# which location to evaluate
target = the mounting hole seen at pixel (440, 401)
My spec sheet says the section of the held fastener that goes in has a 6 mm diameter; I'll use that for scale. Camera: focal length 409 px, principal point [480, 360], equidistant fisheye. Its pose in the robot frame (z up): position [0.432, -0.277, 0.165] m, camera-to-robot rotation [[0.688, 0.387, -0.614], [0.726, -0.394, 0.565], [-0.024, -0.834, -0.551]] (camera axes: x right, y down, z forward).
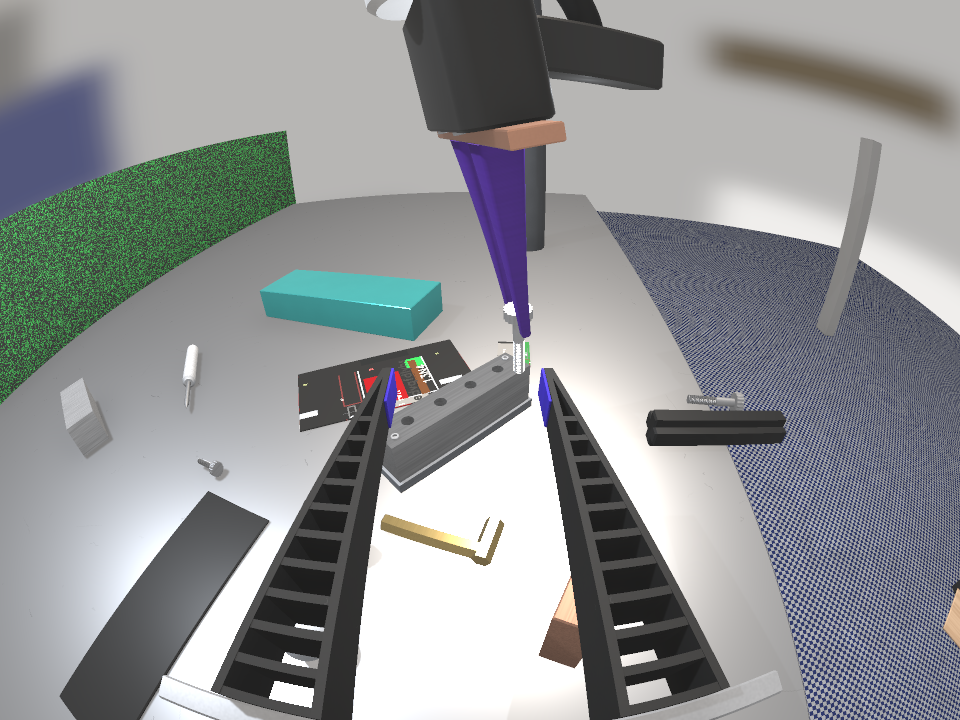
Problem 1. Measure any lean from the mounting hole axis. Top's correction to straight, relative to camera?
5° away from the camera.
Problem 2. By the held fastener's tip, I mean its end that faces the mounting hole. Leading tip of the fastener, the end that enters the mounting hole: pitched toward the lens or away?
Away
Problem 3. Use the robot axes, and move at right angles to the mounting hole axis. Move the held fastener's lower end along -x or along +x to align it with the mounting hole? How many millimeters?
18 mm -x
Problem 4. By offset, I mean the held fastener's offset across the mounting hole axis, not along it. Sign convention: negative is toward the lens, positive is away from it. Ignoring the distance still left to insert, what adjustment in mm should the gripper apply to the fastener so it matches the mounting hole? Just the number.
-15
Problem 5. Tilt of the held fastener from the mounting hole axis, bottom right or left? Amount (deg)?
3° right
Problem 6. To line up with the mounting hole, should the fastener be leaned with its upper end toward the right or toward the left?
Its upper end should be leaned toward the right.
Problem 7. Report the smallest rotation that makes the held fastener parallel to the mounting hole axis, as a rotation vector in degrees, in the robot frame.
[-6, -2, 0]
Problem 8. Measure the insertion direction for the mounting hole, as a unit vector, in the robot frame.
[0.00, 0.00, -1.00]
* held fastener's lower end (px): [519, 370]
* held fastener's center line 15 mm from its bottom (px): [518, 348]
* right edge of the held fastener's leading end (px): [524, 370]
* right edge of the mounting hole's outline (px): [446, 401]
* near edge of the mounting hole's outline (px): [440, 406]
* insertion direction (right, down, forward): [0.02, 0.83, 0.55]
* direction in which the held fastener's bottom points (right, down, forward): [0.07, 0.78, 0.63]
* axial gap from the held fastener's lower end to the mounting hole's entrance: 8 mm
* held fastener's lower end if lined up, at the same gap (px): [439, 389]
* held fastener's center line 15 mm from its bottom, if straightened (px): [519, 346]
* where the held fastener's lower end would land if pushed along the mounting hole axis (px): [518, 382]
